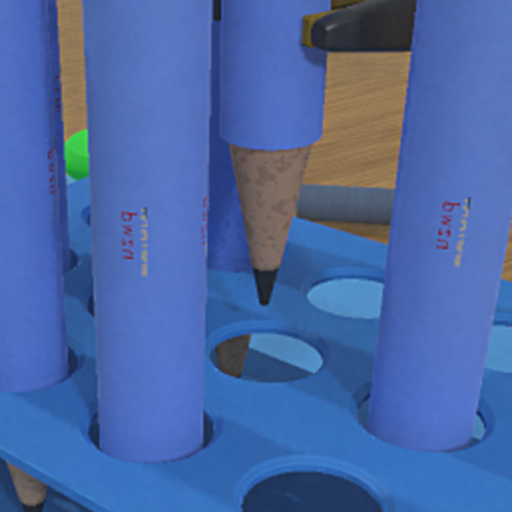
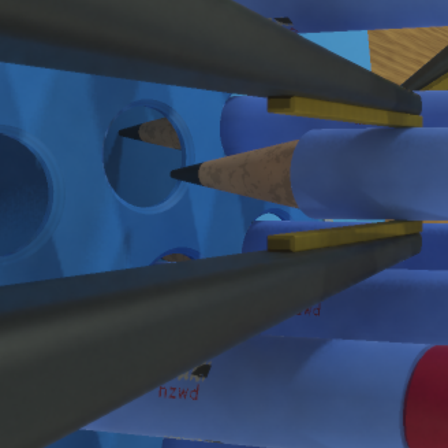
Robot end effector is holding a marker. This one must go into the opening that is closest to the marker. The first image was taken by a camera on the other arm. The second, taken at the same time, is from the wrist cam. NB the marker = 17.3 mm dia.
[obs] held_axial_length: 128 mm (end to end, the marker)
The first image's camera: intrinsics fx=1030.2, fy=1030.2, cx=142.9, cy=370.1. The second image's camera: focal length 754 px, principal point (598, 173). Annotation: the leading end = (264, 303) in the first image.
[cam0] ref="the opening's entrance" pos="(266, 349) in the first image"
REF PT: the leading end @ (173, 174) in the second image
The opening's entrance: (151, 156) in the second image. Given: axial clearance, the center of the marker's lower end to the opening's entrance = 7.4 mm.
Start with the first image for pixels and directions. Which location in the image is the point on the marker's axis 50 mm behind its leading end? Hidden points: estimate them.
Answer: (274, 28)

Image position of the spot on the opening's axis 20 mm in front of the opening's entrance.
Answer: (271, 250)

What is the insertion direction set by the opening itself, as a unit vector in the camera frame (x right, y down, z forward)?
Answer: [0.01, 0.86, 0.51]

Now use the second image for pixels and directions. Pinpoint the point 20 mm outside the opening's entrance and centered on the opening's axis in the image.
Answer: (234, 156)

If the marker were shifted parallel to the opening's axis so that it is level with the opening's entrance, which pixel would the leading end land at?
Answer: (143, 174)

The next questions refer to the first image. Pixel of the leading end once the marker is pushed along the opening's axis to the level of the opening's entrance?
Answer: (262, 338)

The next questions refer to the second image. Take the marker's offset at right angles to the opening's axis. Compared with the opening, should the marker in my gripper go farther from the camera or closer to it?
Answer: It should go farther from the camera.

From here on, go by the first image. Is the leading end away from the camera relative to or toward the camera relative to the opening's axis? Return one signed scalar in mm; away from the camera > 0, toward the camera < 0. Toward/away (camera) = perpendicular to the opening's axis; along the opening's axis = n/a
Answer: 4.2
